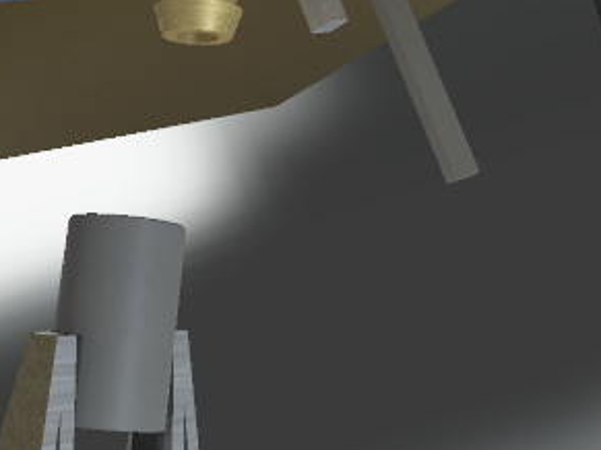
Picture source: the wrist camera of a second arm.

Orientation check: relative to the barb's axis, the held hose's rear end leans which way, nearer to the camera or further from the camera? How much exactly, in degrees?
4.5 degrees nearer
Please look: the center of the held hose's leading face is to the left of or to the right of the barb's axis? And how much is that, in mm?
8 mm left
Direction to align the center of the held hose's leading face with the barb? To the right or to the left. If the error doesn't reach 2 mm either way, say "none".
Right
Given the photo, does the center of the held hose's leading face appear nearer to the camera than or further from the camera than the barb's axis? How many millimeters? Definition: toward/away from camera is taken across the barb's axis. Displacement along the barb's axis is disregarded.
7 mm further
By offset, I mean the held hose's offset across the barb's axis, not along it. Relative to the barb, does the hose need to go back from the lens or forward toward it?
Forward toward the lens, 7 mm.
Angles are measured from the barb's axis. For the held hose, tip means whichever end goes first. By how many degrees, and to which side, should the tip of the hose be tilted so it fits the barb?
3.4° to the left
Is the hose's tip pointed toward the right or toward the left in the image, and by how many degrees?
Toward the right, 3.4°
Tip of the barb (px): (197, 37)
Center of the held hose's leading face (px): (128, 222)
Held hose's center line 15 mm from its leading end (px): (114, 330)
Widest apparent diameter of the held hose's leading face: 117 px
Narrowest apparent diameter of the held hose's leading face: 14 px
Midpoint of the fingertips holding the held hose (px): (114, 331)
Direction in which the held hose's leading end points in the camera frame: [0.09, -0.96, 0.28]
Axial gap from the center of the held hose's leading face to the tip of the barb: 26 mm
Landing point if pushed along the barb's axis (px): (138, 44)
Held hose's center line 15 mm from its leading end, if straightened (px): (121, 330)
